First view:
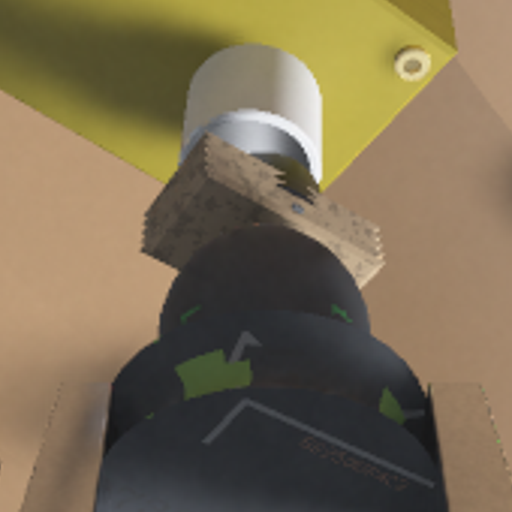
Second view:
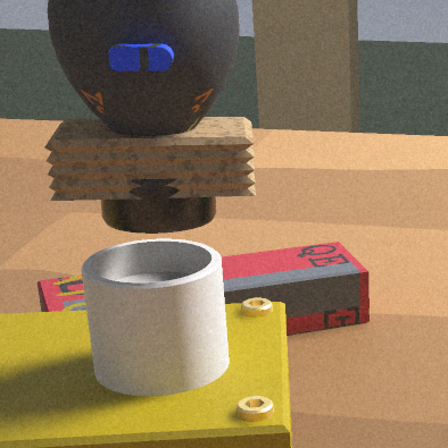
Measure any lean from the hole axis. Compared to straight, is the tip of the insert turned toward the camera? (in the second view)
Yes
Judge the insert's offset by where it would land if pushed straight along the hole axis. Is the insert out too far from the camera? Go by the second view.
Yes
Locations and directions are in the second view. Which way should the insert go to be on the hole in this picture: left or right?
left
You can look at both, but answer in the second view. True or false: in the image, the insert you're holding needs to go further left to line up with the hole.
True
